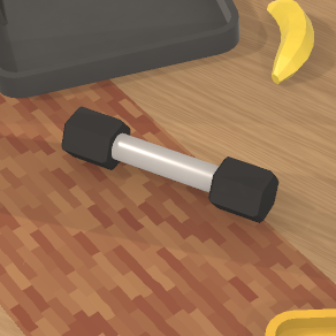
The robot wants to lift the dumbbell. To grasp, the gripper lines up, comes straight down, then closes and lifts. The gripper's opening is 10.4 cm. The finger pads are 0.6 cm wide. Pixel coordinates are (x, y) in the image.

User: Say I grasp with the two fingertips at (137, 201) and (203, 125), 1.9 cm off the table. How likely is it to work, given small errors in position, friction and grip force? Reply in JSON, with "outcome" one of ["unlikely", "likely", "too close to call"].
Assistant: {"outcome": "likely"}
